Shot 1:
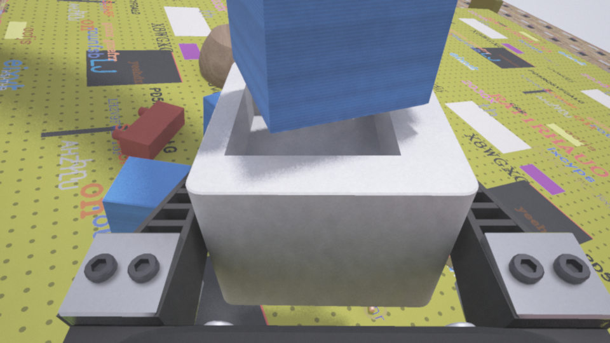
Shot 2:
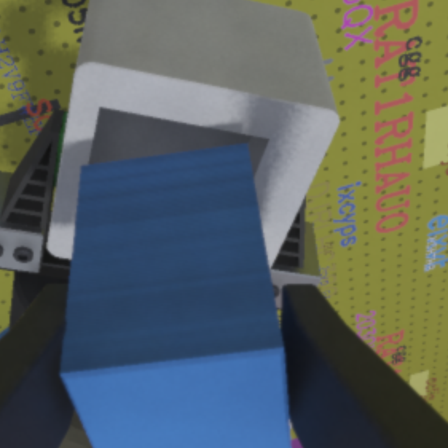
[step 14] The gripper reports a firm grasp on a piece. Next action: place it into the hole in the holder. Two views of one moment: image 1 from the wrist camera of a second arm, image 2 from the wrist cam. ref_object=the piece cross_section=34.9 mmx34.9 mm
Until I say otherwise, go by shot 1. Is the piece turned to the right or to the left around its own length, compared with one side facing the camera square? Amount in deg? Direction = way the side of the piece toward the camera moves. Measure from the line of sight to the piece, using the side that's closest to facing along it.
Right, 23 degrees
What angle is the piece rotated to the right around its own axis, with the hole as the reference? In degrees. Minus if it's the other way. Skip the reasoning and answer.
21
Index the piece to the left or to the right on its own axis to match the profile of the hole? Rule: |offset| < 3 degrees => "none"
Left
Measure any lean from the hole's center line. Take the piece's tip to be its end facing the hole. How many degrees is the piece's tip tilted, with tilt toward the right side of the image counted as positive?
-2°
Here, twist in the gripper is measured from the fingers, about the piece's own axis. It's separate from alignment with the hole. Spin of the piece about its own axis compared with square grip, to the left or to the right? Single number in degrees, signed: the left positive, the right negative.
-8
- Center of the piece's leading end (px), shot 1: (321, 81)
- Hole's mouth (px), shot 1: (312, 108)
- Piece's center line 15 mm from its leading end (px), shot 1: (325, 14)
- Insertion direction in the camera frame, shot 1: [0.02, 0.74, 0.67]
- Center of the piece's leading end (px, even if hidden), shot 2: (175, 212)
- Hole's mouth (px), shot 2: (167, 186)
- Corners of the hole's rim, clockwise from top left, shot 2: (99, 106), (269, 138), (223, 253), (75, 229)
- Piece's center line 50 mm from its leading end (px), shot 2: (185, 413)
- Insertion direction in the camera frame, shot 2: [0.00, -0.66, 0.75]
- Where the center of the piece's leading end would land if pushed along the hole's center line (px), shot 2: (175, 189)
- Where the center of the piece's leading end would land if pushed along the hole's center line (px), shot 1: (321, 109)
